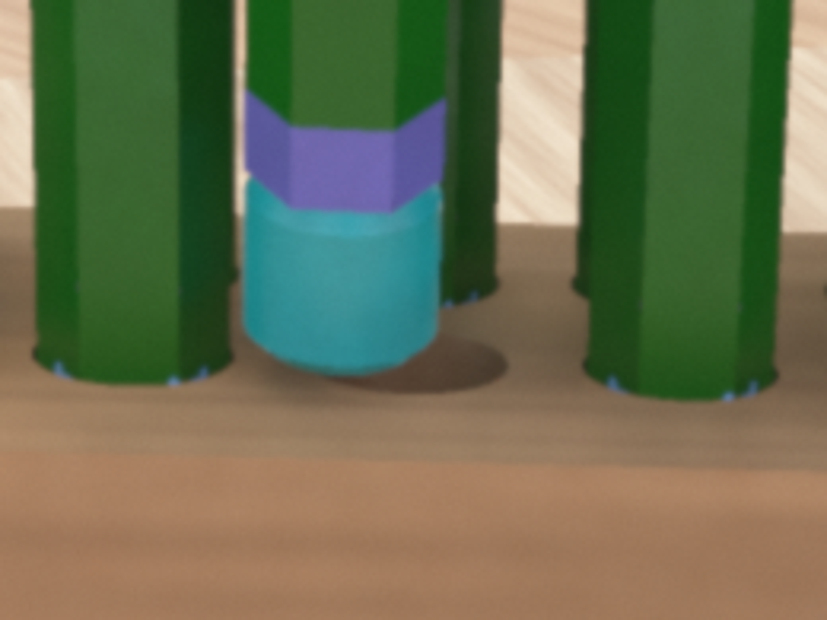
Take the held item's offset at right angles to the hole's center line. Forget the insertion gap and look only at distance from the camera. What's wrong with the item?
Too close to the camera.
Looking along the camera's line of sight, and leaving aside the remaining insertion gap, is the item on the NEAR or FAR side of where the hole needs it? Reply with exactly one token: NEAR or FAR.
NEAR
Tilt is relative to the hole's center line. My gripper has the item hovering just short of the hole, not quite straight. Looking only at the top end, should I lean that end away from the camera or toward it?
Away from the camera.
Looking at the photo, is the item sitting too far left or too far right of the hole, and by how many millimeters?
Too far left, 4 mm
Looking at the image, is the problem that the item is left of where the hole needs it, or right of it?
It's left of it.
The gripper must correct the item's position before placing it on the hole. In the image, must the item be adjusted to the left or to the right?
To the right
